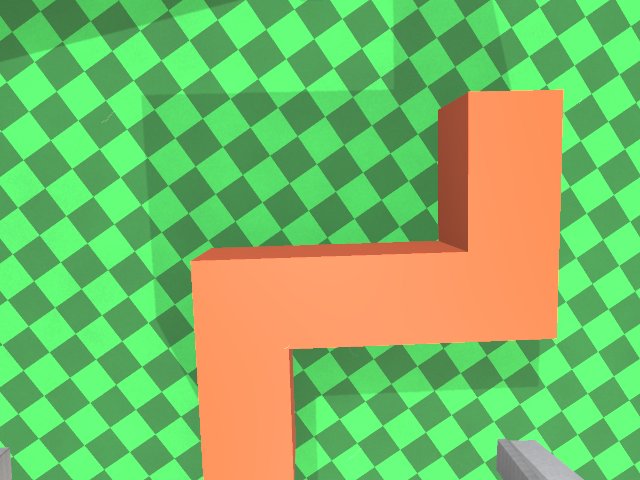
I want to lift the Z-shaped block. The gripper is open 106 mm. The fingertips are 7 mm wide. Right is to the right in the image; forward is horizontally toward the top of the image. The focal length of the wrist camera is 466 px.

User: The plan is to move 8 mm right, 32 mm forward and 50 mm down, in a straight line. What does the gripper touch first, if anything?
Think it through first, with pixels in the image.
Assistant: Path of the gripper's tip: [258, 457] to [297, 274]
Height above the table: 70 mm to 20 mm
After 47 mm, a finger hits the Z-shaped block at [468, 291].
Answer: The Z-shaped block
